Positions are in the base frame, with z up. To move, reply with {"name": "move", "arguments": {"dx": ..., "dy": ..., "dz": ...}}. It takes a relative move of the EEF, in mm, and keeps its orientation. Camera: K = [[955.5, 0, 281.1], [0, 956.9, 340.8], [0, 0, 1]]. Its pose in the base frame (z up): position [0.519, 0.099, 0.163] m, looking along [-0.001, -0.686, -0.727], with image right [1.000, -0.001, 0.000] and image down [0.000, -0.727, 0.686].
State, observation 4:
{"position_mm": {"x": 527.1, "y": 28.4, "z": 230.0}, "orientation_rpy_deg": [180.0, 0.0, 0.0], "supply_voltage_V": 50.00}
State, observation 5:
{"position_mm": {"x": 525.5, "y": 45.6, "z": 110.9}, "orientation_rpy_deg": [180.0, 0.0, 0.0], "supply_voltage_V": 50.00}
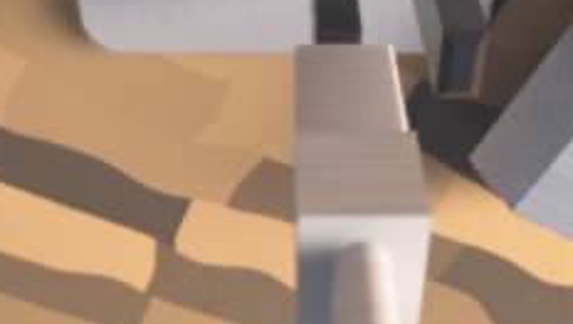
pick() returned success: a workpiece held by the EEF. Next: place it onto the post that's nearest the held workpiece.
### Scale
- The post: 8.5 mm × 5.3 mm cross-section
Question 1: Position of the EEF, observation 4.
{"x": 527.1, "y": 28.4, "z": 230.0}
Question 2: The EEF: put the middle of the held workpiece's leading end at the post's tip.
{"name": "move", "arguments": {"dx": 0.0, "dy": 0.0, "dz": -7.2}}
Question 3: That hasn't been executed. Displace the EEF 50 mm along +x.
{"name": "move", "arguments": {"dx": 50.0, "dy": 0.0, "dz": 0.0}}
